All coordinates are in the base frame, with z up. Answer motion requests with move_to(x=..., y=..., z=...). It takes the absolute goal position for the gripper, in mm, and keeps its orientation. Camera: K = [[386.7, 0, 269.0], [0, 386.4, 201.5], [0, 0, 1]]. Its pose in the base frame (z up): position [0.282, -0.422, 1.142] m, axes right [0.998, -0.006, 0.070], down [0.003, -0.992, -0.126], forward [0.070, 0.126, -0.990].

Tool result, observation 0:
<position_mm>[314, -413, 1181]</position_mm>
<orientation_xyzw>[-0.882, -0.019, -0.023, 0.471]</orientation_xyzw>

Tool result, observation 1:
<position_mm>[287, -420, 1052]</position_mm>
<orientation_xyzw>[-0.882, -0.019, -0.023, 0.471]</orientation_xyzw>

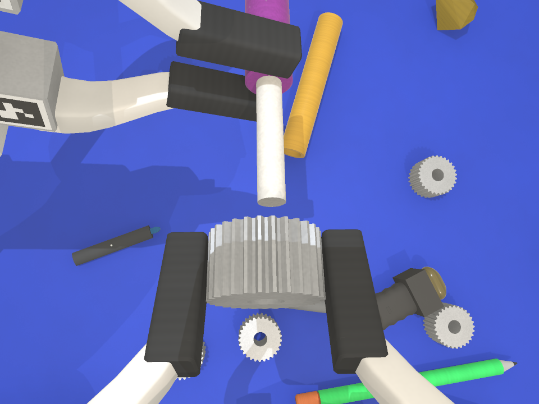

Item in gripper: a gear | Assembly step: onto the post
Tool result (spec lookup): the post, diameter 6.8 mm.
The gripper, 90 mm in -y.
move_to(x=287, y=-510, z=1052)
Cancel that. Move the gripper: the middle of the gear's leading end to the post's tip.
move_to(x=289, y=-412, z=1050)
